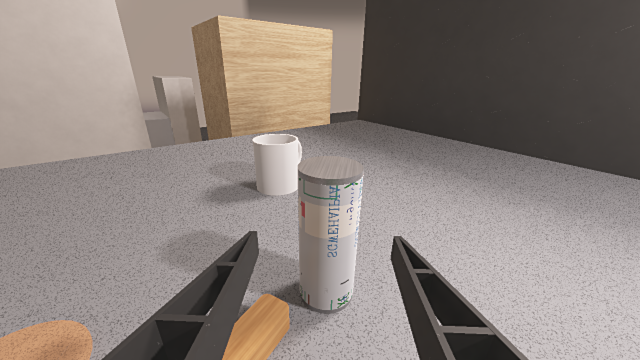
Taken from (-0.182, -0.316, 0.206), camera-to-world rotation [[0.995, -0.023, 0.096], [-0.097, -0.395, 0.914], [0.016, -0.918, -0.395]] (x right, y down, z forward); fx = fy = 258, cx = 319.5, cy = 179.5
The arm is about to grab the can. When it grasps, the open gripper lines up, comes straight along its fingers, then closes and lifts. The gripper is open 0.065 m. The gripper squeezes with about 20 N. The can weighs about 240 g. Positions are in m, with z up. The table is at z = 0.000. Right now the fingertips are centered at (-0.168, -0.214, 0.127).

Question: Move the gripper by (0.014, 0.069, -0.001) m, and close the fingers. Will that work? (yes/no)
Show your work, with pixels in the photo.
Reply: Open fingertips: (289, 184) and (377, 187)
Their height above the table: 0.126 m
Way in: clear.
The fingers overlap it by 0.005 m from their tips.
They meet a corner or a slope.
That's too steep for friction to hold.
Answer: no

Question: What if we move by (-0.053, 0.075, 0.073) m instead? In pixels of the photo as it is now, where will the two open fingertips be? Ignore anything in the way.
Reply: (176, 76) and (280, 78)
